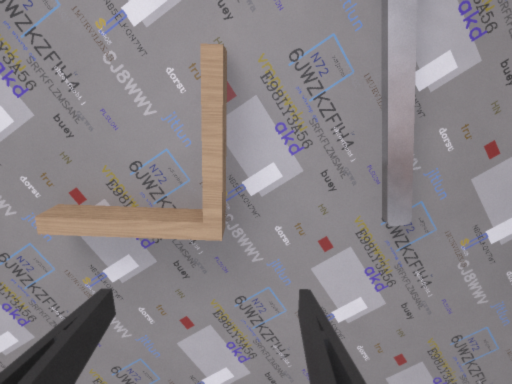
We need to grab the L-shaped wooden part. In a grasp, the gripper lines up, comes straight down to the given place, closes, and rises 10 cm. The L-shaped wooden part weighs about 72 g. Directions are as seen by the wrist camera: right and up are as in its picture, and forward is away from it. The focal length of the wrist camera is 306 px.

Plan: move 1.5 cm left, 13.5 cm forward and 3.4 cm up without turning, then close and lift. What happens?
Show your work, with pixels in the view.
Open fingertips: [172, 201] and [257, 201]
Their height above the table: 1.2 cm
Way in: clear.
The fingers overlap it by 1.8 cm from their tips.
Width at the pads: 1.4 cm
Once gripped, the pads press on it head-on.
Weight: about 72 g
Center of mass: [171, 184], 3.7 cm horizontally from the middle of where it's gripped
The pads can hold that.
Answer: It's held firmly, and lifts cleanly.
